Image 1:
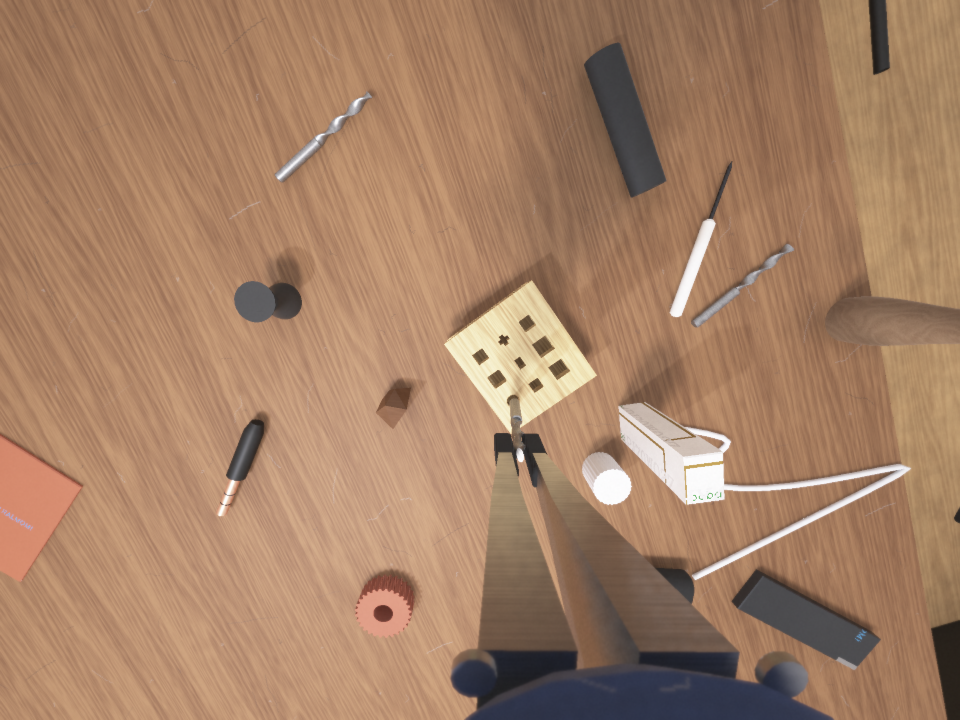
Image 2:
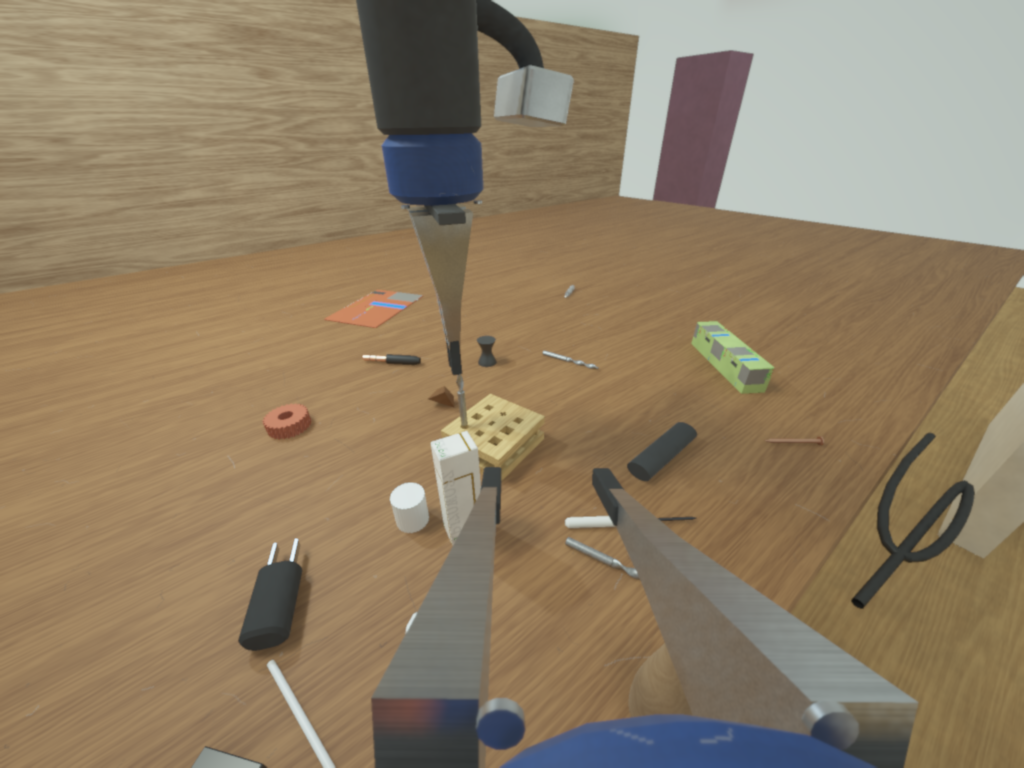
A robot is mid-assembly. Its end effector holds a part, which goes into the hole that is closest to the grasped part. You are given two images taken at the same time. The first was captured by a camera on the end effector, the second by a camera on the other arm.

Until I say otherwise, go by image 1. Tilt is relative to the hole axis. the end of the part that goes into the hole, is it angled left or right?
right
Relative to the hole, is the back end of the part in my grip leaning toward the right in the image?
No
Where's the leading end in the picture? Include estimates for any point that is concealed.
[514, 402]
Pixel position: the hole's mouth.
[513, 401]
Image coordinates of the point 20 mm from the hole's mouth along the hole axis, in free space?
[516, 411]
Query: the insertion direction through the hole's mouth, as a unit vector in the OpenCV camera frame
[0.00, -0.17, 0.99]
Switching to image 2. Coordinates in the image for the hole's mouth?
[464, 426]
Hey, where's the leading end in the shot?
[464, 424]
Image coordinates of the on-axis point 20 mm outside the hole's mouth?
[462, 406]
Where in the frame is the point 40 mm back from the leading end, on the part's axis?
[459, 381]
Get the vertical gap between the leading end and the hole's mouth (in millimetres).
2.6 mm
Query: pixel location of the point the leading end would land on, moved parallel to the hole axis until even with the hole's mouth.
[464, 426]
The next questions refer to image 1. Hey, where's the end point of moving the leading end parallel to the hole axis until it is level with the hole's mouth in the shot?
[514, 401]
